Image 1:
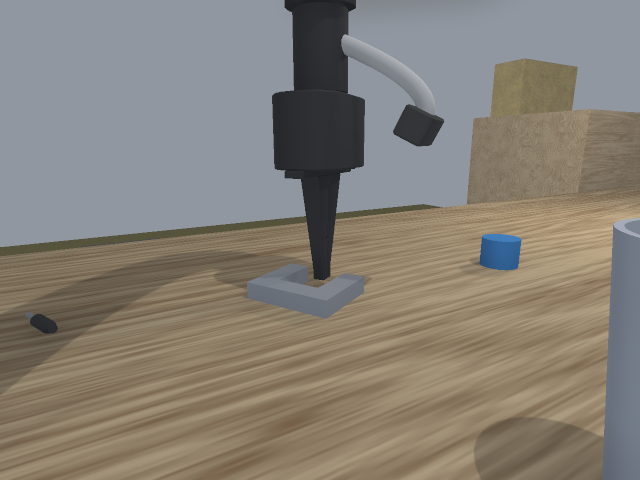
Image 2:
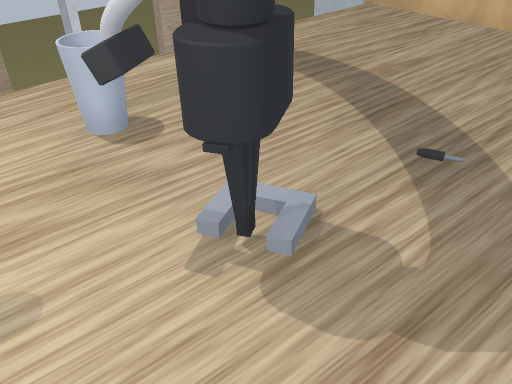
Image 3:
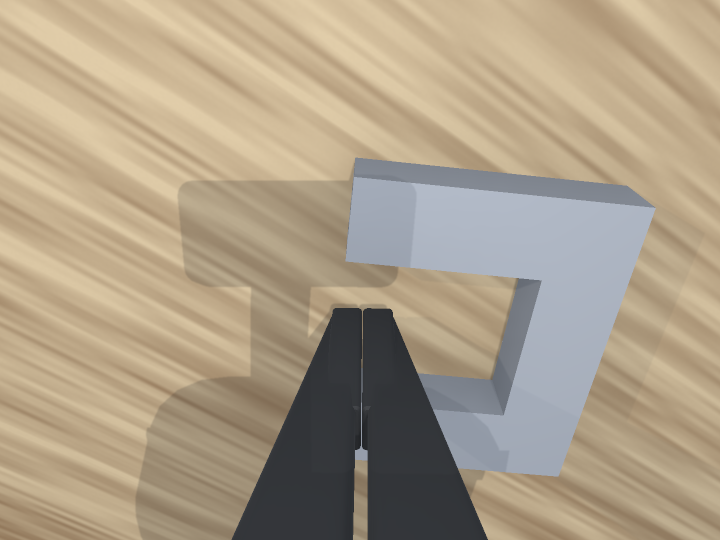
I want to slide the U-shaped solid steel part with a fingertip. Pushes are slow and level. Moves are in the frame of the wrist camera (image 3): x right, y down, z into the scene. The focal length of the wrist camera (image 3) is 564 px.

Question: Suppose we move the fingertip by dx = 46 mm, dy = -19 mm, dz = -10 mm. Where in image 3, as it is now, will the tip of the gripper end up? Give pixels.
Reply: [557, 252]

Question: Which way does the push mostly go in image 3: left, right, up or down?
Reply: right

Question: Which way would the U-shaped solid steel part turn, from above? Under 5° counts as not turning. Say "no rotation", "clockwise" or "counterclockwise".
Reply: clockwise

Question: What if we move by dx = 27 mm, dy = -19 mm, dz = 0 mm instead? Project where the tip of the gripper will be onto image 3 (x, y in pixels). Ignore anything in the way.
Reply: [466, 253]

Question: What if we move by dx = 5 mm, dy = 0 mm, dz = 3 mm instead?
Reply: [381, 325]

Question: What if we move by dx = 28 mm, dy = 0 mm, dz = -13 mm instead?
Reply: [484, 332]

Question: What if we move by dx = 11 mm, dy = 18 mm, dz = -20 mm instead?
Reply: [410, 418]
